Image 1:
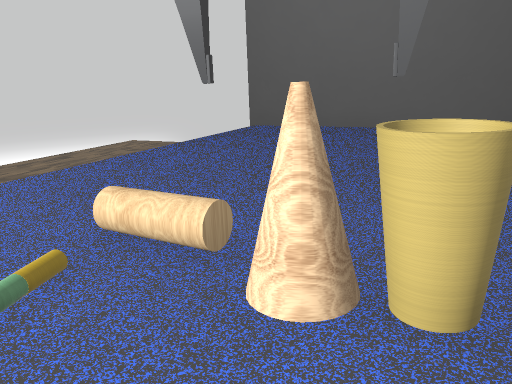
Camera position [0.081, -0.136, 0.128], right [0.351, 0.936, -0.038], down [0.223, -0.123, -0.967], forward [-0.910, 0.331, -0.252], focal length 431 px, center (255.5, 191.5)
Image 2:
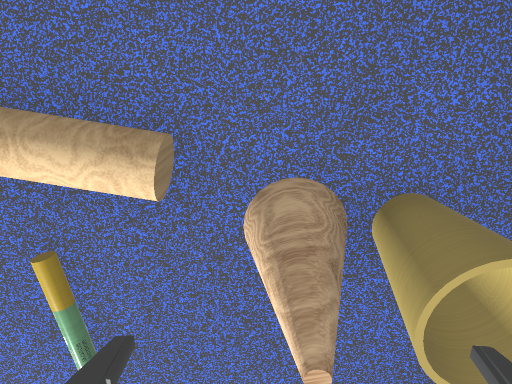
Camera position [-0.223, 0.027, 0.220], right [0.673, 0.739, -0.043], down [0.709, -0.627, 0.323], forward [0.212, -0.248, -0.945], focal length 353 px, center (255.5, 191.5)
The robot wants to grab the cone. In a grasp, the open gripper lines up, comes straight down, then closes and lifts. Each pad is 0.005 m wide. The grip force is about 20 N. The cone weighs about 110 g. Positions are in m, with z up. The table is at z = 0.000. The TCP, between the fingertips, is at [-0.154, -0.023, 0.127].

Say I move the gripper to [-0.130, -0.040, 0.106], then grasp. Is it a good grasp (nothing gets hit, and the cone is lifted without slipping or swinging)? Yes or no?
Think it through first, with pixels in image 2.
Open fingertips: [168, 362] and [437, 370]
Their height above the table: 0.106 m
Way in: clear.
Between the pads: nothing. They close 0.002 m to the side of it.
Answer: No
